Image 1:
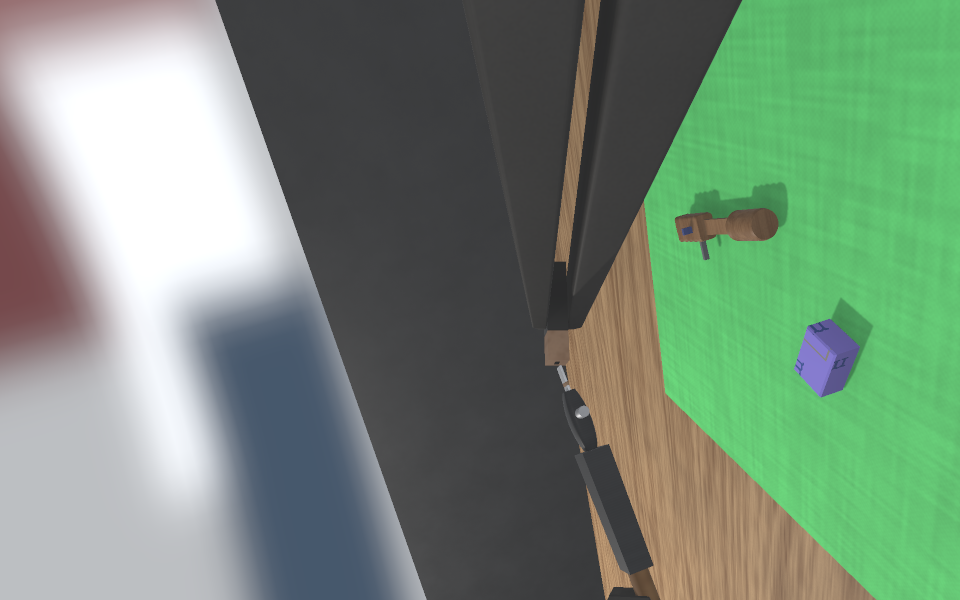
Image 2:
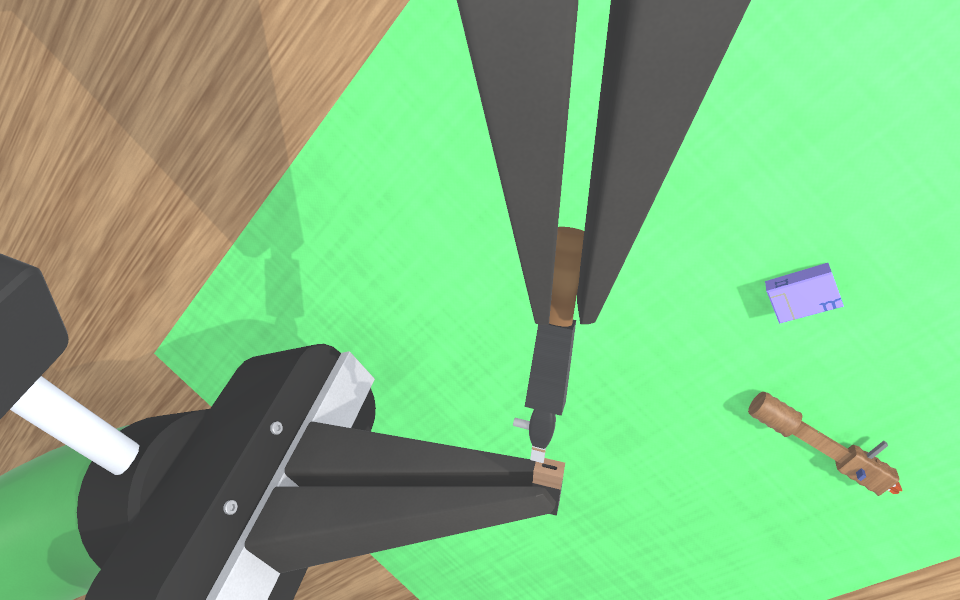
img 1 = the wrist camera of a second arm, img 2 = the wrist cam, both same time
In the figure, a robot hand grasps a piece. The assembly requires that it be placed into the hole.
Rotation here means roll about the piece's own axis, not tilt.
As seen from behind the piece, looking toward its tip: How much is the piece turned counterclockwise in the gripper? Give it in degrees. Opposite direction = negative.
-17
